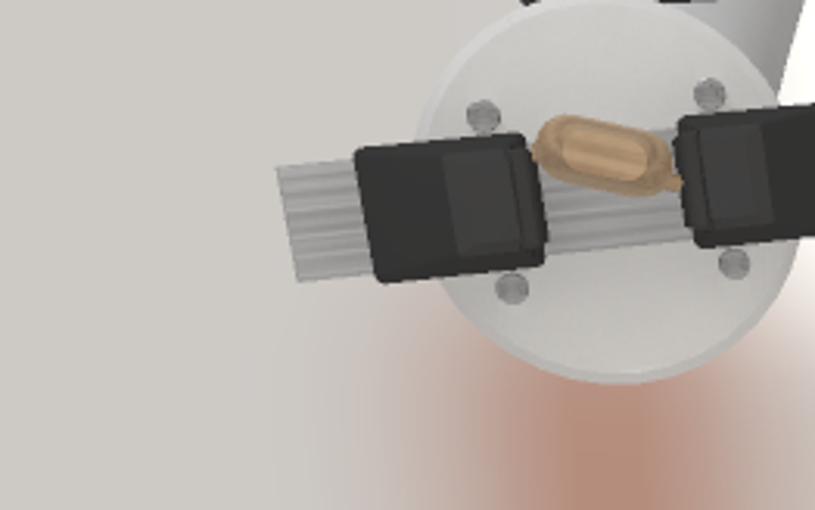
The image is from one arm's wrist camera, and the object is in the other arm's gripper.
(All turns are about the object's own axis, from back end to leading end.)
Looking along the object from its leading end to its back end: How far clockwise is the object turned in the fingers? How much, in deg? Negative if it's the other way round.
18.0
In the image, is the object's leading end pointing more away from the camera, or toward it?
toward
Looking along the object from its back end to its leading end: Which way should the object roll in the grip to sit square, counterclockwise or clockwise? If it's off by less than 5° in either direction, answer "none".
clockwise
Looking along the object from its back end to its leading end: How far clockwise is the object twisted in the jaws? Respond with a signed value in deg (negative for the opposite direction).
-18.0
